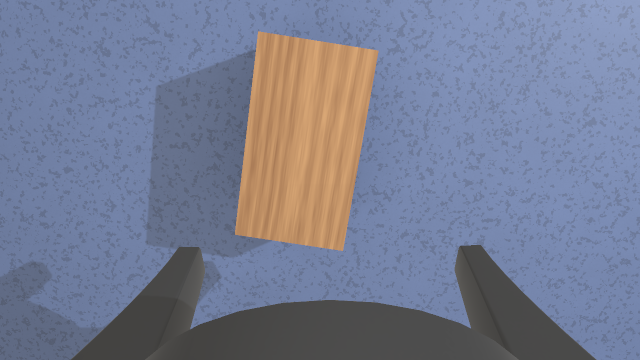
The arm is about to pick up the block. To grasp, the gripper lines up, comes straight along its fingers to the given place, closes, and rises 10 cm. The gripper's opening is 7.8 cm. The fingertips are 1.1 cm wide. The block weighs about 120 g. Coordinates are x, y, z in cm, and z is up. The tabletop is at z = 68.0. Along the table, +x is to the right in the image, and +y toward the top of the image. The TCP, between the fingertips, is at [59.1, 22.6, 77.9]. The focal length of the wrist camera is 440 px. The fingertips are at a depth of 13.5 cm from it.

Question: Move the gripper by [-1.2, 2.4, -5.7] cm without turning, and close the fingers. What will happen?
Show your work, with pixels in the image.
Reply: Open fingertips: [207, 152] and [392, 150]
Their height above the table: 4.2 cm
Way in: clear.
The fingers overlap it by 1.6 cm from their tips.
Width at the pads: 4.7 cm
Once gripped, the pads press on it about 10° from head-on.
Weight: about 120 g
Center of mass: [306, 137]
The pads can hold that.
Answer: It's held firmly, and lifts cleanly.

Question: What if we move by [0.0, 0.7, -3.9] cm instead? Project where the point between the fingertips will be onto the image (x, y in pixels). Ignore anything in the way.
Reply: [328, 200]

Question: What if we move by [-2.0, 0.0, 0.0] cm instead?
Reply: [263, 257]

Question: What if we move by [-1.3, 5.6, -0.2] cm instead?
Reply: [285, 70]

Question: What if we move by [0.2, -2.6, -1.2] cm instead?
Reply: [334, 314]

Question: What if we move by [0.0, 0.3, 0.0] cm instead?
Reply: [329, 247]

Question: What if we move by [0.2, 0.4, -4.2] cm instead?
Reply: [333, 206]

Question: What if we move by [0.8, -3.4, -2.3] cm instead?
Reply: [349, 317]

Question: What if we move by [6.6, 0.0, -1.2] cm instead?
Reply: [527, 244]
